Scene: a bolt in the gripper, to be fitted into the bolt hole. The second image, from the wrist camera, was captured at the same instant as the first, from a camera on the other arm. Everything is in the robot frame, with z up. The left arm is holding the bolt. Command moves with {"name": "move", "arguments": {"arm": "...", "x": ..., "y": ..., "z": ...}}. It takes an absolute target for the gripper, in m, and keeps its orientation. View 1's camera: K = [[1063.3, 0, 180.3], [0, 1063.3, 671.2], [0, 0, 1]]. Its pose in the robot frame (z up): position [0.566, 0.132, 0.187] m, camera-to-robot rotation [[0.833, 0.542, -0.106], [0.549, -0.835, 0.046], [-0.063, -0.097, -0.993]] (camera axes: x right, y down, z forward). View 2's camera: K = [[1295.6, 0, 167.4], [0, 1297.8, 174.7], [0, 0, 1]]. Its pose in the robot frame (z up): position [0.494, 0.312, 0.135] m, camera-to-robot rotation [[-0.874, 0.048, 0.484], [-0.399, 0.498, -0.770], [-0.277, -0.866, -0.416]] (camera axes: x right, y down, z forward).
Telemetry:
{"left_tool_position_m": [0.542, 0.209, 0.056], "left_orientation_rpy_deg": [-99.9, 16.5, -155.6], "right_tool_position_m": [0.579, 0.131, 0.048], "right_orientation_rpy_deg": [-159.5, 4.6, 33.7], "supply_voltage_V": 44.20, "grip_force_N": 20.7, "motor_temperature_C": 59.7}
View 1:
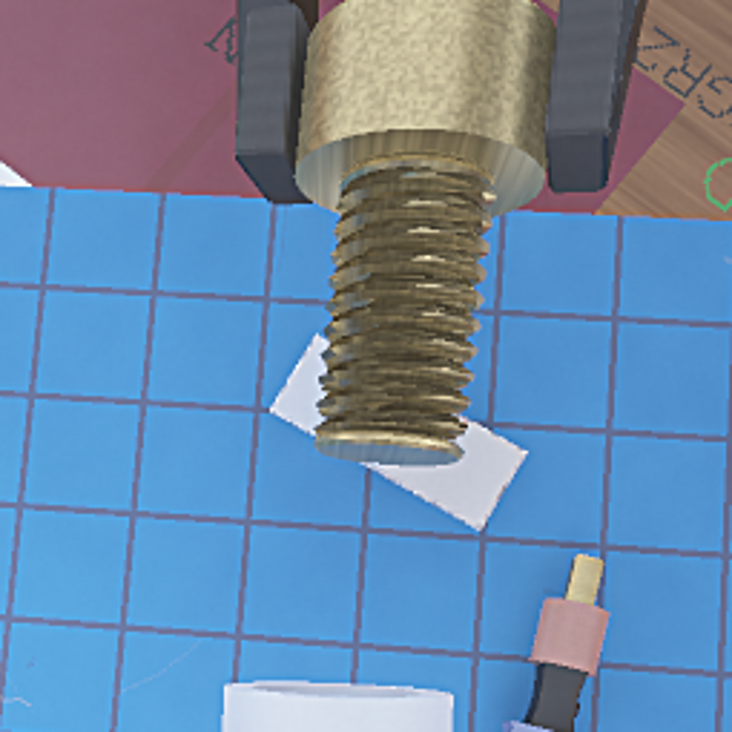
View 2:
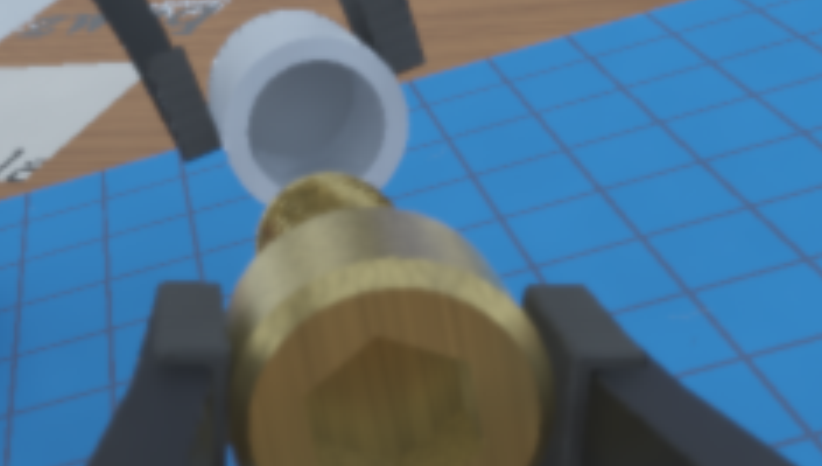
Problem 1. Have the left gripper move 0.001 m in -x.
{"name": "move", "arguments": {"arm": "left", "x": 0.541, "y": 0.209, "z": 0.056}}
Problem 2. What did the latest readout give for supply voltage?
44.20 V
